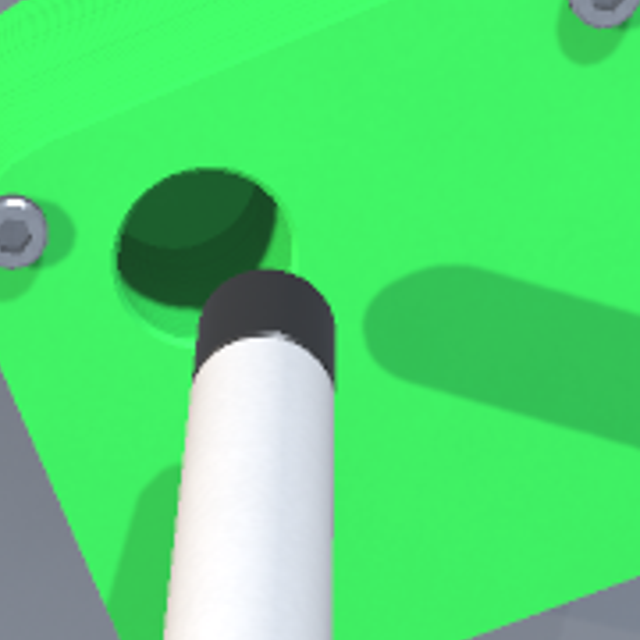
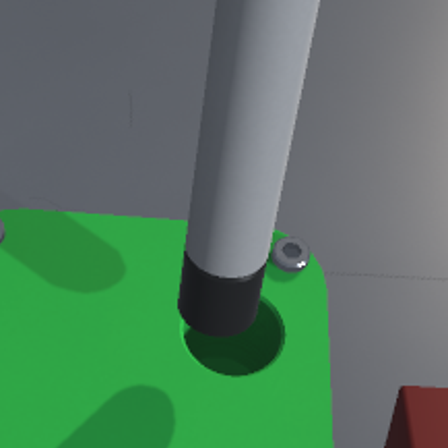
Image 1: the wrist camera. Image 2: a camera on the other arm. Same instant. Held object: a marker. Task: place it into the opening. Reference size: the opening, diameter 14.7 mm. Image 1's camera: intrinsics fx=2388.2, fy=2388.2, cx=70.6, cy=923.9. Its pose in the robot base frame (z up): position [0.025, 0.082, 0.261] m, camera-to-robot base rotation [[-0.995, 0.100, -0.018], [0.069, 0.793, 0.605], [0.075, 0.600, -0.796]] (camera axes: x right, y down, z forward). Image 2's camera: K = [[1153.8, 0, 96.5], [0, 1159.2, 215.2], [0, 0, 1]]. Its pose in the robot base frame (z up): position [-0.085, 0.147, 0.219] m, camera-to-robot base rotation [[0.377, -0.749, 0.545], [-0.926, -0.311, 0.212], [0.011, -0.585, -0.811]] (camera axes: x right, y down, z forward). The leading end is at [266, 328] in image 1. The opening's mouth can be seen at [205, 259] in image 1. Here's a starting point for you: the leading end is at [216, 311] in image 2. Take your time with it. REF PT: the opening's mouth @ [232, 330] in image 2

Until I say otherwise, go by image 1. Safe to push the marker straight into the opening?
Not yet. Swing the marker's back end 10 degrees to the right, pivoting on its leading end. Shift the marker 3.0 mm to the left and 3.2 mm nearer to the camera. Then guide it straight in.
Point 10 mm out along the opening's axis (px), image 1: [220, 306]
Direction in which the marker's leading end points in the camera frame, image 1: [0.09, -0.64, 0.76]
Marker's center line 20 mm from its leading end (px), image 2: [233, 208]
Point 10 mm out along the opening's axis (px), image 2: [240, 294]
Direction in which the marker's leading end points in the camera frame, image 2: [-0.04, 0.71, 0.70]
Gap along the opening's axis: 9.8 mm
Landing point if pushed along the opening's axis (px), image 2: [210, 345]
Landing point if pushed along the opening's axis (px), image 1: [250, 281]
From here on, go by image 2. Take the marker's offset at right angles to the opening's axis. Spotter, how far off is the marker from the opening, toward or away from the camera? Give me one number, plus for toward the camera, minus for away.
+3.3 mm
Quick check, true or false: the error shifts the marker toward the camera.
True
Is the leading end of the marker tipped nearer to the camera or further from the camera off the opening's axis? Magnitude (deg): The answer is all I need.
10 degrees nearer
